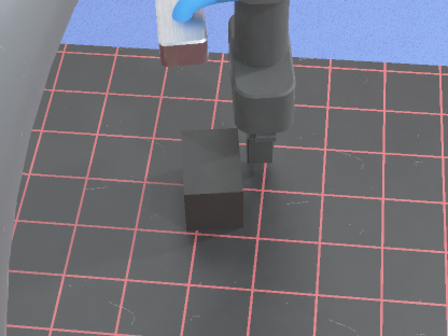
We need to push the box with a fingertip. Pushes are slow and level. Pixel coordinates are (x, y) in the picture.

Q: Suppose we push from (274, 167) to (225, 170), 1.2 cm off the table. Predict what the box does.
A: It slides, and turns counterclockwise by about 20° (seen from above).
